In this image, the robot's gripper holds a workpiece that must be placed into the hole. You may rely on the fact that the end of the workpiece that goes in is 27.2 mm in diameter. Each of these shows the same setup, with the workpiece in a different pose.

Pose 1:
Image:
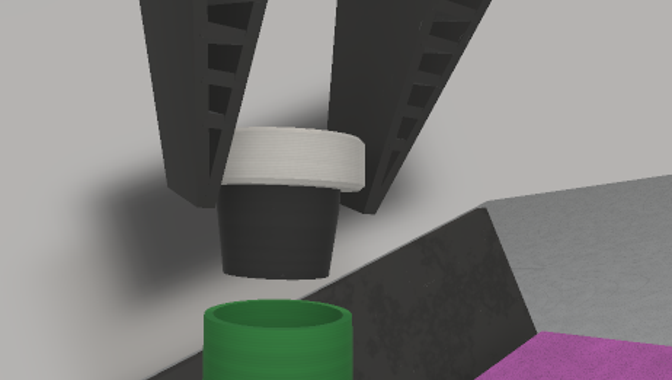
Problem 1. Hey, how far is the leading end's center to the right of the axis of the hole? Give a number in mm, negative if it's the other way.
-0.5
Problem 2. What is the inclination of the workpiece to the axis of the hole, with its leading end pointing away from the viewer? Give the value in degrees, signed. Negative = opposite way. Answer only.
-2

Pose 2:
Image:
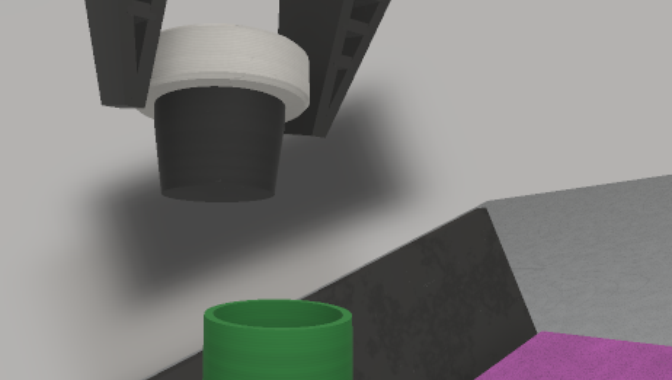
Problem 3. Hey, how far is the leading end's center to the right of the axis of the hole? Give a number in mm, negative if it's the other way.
-12.6
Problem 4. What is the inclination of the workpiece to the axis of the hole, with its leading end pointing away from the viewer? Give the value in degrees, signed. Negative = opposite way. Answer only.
-8

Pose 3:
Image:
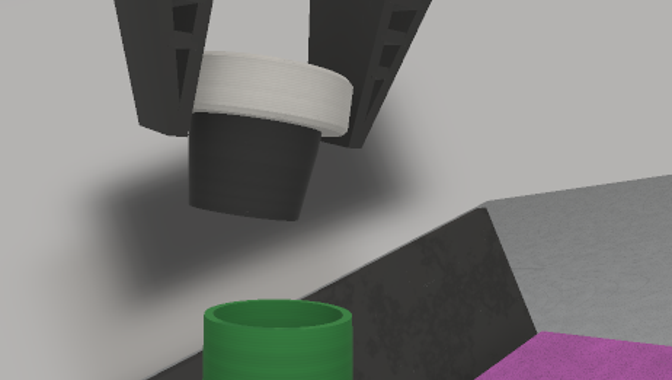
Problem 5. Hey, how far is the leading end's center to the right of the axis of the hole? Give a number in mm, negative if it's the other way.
-7.4
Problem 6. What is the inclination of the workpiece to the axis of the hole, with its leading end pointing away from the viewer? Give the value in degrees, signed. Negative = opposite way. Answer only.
2

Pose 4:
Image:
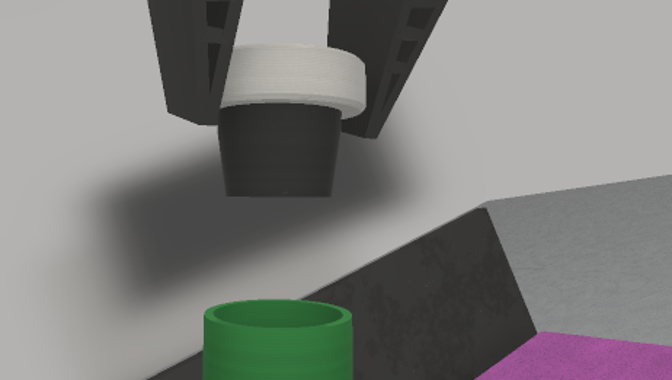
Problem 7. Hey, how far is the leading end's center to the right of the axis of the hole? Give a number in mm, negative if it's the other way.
0.0
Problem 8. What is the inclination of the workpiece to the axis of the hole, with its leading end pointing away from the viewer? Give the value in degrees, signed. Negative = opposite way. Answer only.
0

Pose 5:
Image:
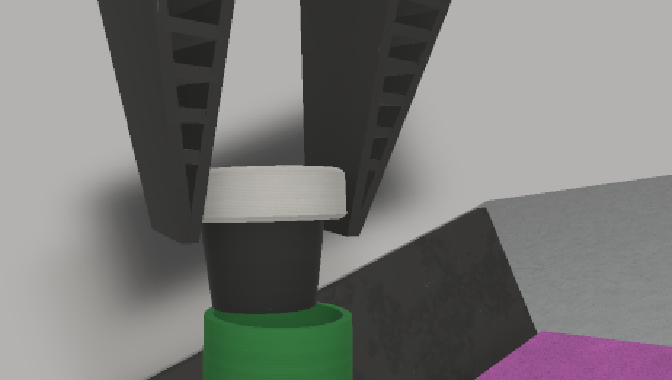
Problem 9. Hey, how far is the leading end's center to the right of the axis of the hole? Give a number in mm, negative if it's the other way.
-2.9
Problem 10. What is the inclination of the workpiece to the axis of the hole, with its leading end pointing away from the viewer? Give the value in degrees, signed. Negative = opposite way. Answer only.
-1
